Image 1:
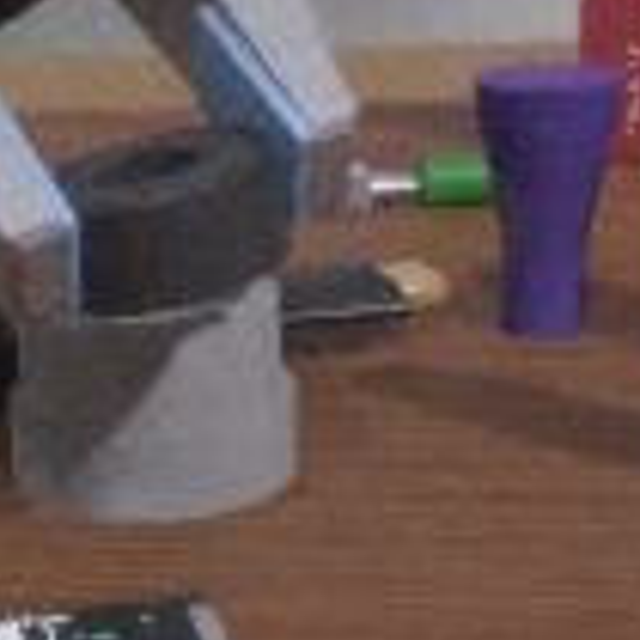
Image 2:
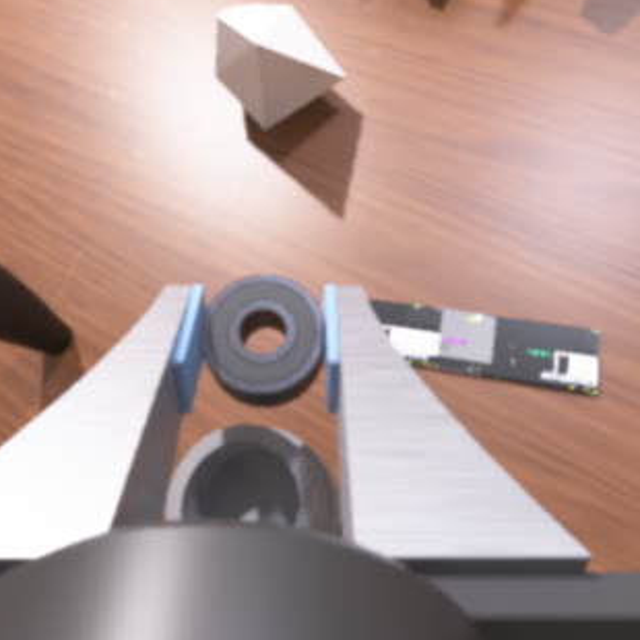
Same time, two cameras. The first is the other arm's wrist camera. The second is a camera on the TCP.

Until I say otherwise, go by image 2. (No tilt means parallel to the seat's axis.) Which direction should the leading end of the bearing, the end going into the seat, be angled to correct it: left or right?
right
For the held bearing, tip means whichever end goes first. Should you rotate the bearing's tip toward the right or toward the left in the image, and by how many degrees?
Toward the right, 11°
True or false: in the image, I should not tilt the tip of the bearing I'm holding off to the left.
True
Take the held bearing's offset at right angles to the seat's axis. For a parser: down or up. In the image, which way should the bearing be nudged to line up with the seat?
down
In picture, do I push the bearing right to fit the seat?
No
